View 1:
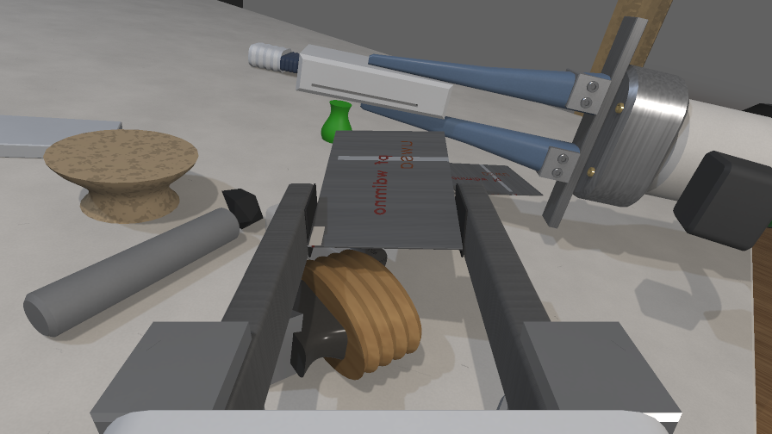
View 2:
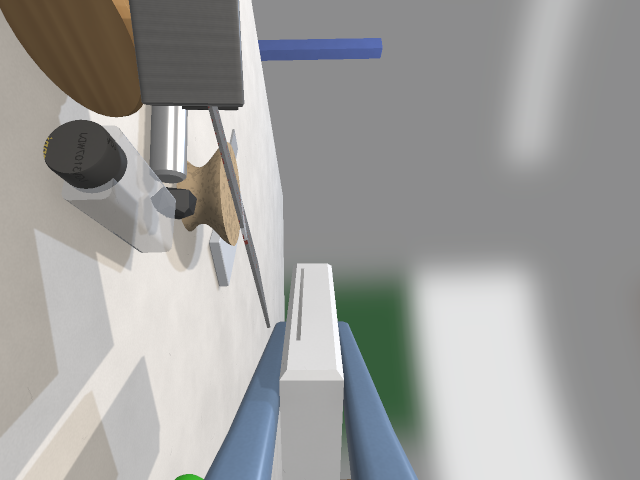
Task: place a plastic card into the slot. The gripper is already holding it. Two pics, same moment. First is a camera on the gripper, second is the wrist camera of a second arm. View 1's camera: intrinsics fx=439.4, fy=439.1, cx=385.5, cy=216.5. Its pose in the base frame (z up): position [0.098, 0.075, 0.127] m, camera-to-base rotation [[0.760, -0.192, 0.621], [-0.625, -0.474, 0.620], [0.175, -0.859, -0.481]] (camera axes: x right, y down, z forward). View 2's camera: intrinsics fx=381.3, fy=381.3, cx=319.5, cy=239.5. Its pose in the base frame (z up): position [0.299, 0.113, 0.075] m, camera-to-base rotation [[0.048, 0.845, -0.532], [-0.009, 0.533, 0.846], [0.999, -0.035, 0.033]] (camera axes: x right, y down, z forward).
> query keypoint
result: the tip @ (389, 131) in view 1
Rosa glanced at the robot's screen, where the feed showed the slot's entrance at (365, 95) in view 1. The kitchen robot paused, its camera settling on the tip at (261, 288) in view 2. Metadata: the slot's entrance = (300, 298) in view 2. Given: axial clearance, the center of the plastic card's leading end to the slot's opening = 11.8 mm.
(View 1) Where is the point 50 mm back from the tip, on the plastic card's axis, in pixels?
(387, 188)
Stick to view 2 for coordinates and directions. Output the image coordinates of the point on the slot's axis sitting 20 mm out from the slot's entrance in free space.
(300, 249)
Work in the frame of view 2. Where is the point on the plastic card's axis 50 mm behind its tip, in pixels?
(221, 136)
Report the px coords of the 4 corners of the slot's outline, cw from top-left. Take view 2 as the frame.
(301, 269), (304, 269), (300, 338), (296, 338)
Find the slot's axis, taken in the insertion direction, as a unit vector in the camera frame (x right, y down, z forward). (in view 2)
[-0.01, 0.94, 0.35]
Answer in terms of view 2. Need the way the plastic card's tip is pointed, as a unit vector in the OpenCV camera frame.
[0.19, 0.93, 0.32]
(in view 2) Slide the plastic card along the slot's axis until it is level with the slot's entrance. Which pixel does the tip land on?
(263, 319)
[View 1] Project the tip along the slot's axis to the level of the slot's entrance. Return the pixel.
(388, 124)
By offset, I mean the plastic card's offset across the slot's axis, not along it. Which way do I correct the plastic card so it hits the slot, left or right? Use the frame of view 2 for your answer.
right
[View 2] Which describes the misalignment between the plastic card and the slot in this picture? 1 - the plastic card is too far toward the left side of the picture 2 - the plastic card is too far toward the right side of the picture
1
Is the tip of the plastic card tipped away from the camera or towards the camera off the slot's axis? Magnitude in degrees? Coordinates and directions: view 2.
Towards, 2.7°
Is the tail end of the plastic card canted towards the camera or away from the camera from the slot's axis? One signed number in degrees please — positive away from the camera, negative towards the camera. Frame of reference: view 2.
2.7
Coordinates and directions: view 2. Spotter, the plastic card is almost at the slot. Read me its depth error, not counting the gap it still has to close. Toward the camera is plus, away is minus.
+13.6 mm
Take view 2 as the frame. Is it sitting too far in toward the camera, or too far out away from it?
Too far in toward the camera
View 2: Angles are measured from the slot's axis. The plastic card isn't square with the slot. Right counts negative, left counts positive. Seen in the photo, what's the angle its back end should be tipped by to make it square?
-11.2°
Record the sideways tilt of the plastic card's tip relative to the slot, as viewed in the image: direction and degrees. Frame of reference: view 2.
Right, 11.2°
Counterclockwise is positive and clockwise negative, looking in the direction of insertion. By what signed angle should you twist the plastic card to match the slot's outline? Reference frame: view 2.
-11.8°
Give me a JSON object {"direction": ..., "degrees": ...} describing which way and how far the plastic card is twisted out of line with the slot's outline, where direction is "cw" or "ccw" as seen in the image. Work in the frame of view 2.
{"direction": "ccw", "degrees": 11.8}
